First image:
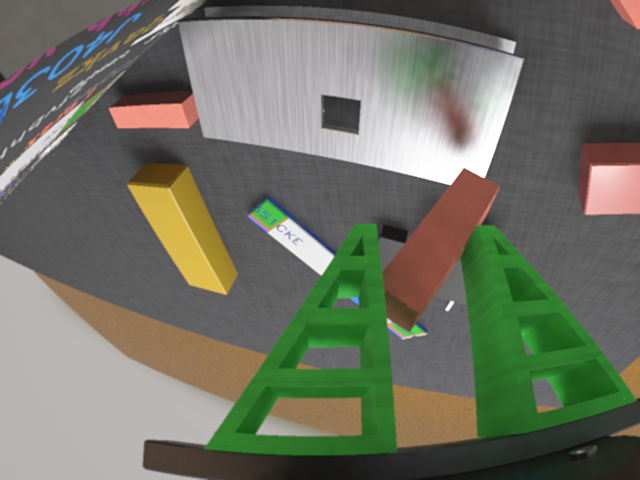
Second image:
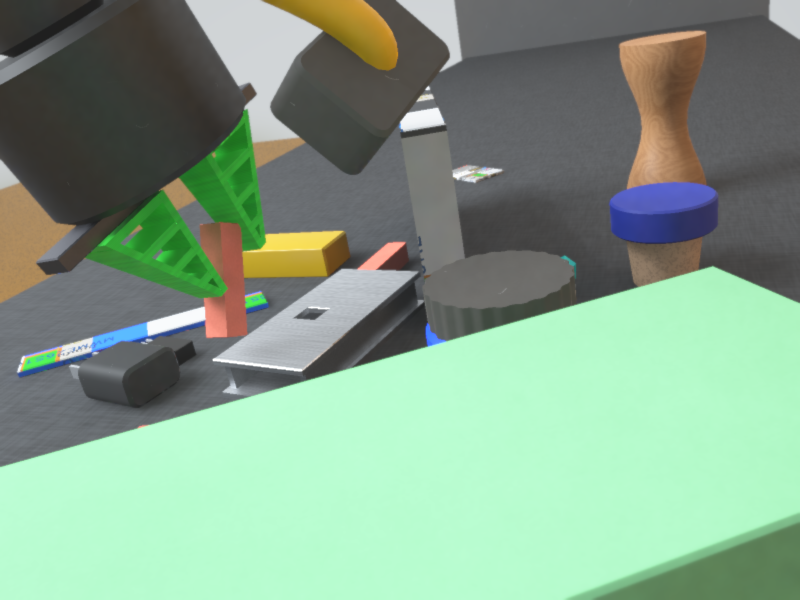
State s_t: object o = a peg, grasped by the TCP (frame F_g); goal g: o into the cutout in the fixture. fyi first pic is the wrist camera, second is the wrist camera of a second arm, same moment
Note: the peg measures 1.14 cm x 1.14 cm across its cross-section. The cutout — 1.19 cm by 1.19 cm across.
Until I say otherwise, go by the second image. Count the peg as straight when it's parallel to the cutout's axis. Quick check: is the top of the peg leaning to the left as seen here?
No.

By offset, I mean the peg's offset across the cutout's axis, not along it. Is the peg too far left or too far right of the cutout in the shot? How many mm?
Left, 37 mm

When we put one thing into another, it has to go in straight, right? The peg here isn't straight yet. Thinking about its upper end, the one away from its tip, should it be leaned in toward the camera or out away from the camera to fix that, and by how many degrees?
In toward the camera, 19 degrees.

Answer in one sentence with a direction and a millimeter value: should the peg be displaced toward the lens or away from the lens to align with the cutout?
It should be displaced 25 mm away from the lens.

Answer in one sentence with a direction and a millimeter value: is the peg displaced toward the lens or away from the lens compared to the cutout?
It is displaced 25 mm toward the lens.

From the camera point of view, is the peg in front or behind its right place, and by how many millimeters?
In front, 25 mm
